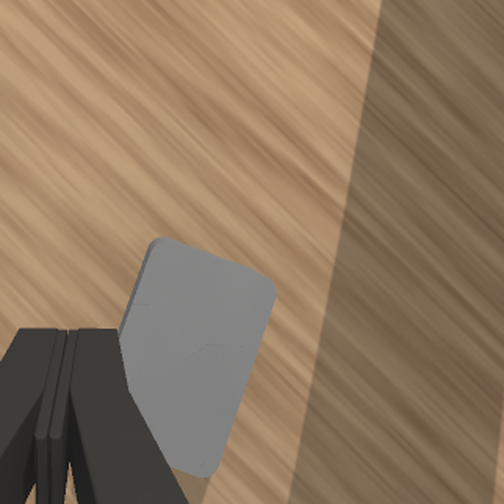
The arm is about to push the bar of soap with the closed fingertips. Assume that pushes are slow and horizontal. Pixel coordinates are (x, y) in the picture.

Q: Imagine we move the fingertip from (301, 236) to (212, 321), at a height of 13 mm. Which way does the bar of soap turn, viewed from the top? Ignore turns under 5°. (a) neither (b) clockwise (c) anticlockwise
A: a
